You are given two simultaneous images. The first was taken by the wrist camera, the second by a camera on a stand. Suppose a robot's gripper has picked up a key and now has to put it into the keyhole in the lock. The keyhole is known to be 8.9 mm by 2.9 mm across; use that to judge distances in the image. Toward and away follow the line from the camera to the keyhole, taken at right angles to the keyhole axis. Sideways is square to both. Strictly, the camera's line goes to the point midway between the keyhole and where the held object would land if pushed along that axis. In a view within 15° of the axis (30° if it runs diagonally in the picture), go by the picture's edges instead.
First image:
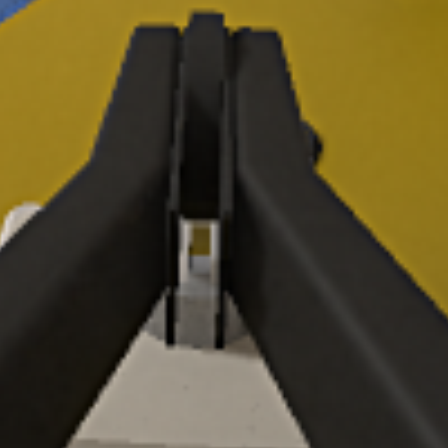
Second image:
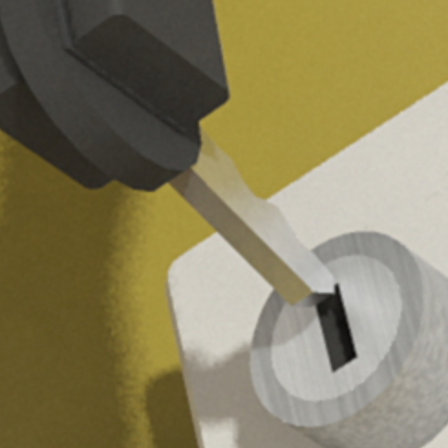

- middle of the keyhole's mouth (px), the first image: (199, 249)
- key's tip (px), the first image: (199, 266)
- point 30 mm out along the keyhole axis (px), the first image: (207, 56)
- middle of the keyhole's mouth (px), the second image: (335, 327)
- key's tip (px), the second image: (322, 292)
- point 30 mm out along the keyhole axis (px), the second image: (127, 183)
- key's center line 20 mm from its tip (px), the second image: (182, 150)
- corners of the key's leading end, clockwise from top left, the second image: (311, 290), (333, 276), (333, 293), (311, 307)
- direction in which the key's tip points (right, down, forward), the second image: [0.58, 0.63, 0.52]
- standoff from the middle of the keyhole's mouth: 0.6 mm
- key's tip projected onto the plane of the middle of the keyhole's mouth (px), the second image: (325, 294)
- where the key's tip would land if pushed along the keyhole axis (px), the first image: (199, 269)
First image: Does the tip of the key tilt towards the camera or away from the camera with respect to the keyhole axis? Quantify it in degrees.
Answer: 18 deg away
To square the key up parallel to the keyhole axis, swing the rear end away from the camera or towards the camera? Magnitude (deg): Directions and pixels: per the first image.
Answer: 18 deg away
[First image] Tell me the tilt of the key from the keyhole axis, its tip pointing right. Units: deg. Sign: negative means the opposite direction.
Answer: 0
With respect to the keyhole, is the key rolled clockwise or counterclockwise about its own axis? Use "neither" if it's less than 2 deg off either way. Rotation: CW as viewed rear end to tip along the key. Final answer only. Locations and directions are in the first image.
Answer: neither
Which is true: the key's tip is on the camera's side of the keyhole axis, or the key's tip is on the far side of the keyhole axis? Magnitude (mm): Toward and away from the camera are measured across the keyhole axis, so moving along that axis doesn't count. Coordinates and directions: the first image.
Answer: 4.1 mm to the camera's side
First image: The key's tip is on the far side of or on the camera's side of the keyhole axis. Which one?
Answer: camera's side
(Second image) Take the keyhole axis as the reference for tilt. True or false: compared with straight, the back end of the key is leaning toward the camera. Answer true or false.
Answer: false
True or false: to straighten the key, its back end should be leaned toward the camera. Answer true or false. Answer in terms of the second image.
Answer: true
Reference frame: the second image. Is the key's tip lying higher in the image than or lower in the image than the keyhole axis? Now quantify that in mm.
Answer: 2.0 mm higher
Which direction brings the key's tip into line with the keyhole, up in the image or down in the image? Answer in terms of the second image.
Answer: down
